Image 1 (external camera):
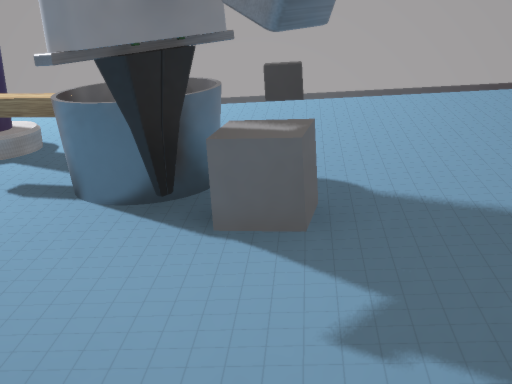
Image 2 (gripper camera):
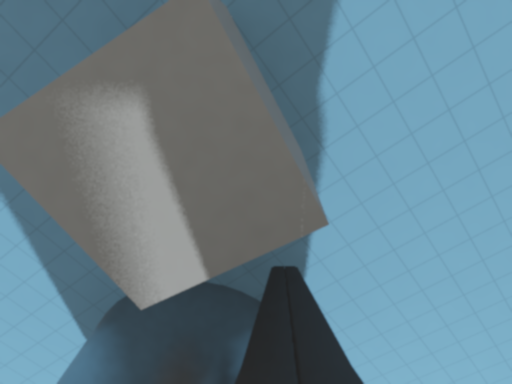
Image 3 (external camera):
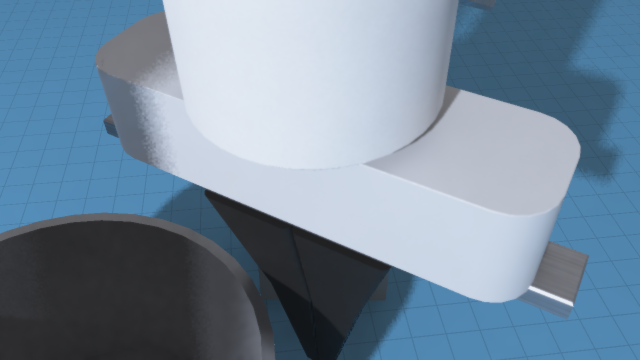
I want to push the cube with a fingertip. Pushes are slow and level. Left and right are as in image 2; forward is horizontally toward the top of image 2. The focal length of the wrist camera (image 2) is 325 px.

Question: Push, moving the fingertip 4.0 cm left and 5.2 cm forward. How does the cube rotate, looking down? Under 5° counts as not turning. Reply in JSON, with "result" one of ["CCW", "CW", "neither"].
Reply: {"result": "CW"}

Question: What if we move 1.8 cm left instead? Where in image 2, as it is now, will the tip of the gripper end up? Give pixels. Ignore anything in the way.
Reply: (238, 269)

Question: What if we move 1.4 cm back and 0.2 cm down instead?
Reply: (282, 292)

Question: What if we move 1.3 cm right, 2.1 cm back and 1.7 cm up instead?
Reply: (319, 344)

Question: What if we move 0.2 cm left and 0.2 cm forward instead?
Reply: (279, 264)
